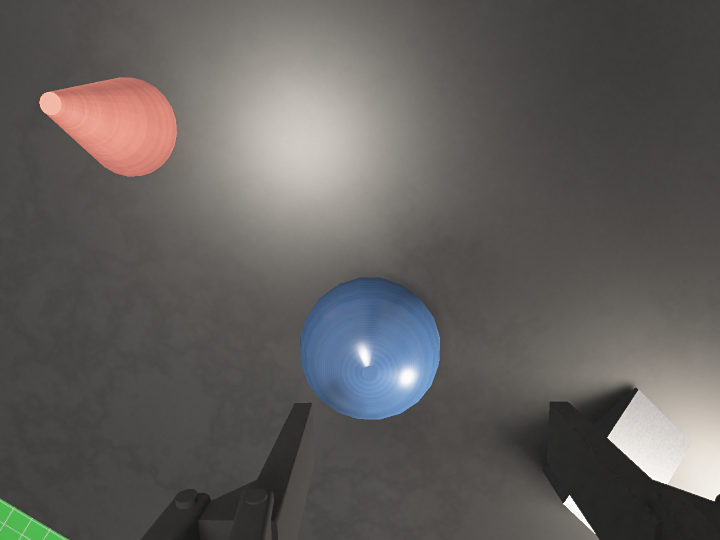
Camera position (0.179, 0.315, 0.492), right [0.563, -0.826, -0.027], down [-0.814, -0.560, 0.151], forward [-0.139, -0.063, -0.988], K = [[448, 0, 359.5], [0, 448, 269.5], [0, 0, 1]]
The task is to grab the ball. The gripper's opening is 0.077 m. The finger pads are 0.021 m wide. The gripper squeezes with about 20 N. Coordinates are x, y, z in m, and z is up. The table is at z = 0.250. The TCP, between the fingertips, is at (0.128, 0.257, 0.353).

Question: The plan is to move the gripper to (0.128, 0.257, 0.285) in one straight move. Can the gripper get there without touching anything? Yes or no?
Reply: No

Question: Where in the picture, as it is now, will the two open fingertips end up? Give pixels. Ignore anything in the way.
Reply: (331, 361) and (492, 359)

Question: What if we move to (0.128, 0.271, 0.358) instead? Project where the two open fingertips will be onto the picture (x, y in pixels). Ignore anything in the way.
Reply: (274, 417) and (518, 416)

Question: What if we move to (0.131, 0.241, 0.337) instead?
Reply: (357, 426) and (568, 425)
